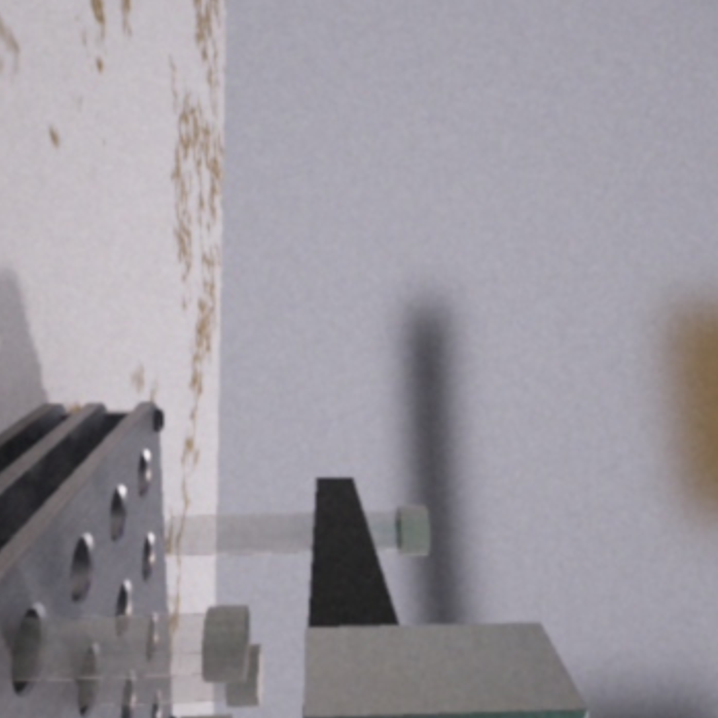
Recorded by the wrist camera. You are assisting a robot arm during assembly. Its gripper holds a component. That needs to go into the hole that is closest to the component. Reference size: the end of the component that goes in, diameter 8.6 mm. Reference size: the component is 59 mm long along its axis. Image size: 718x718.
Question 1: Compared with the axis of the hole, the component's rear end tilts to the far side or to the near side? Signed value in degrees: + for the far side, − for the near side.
0.0
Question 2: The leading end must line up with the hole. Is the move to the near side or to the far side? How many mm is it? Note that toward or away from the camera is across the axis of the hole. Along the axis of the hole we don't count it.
far side, 1.2 mm
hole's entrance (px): (118, 513)
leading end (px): (160, 535)
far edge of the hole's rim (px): (125, 514)
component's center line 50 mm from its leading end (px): (385, 530)
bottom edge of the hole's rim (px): (116, 540)
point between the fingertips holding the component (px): (334, 519)
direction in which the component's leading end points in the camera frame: [-1.00, 0.01, -0.04]
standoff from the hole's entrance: 9.9 mm
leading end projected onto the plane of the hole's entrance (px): (115, 536)
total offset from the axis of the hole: 5.0 mm
